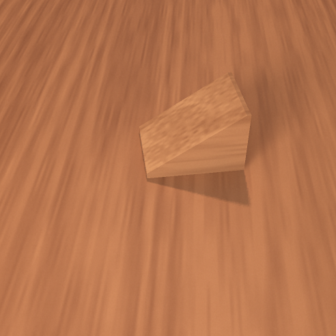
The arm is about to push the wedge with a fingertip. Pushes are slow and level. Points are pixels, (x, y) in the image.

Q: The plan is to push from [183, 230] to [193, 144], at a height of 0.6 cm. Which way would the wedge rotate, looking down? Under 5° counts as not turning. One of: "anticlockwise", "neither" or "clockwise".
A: clockwise
